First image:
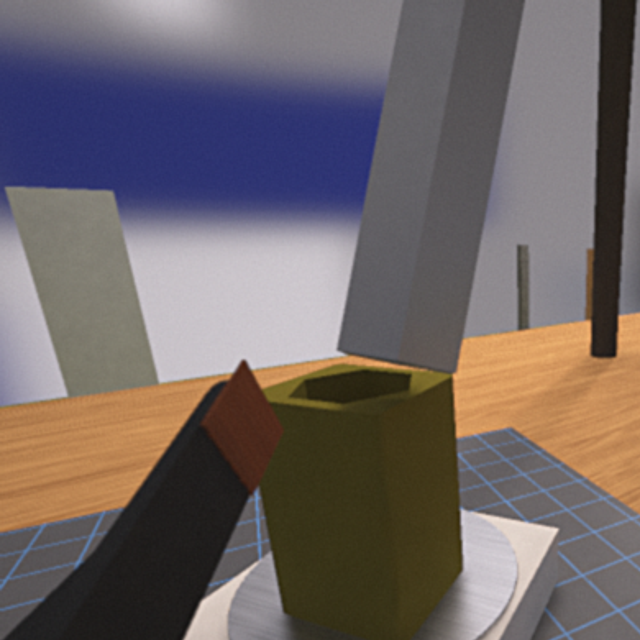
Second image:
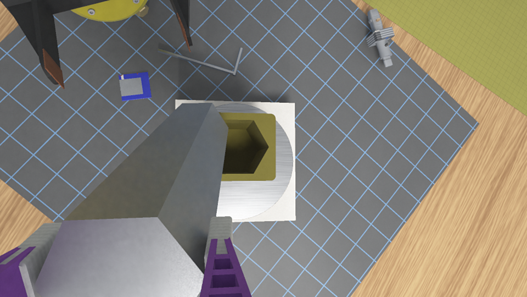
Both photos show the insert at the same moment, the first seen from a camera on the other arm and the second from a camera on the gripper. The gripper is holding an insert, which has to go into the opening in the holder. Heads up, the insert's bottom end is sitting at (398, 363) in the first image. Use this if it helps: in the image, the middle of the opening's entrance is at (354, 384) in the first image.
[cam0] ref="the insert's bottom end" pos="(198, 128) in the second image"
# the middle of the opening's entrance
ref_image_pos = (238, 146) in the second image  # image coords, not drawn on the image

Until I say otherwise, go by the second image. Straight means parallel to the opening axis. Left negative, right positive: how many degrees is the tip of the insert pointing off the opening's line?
4°
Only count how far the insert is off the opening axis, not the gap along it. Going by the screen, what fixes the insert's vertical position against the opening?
Bring it lower
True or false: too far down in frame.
False
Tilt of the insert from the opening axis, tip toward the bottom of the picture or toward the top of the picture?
up
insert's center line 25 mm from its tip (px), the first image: (413, 281)
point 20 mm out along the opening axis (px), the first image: (347, 326)
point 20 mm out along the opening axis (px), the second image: (240, 144)
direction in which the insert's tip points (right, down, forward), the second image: [-0.07, -0.31, 0.95]
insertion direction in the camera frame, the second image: [-0.15, 0.05, 0.99]
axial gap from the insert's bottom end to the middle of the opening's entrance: 12.0 mm
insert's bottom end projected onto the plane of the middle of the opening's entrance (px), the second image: (199, 130)
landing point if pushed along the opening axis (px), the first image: (402, 401)
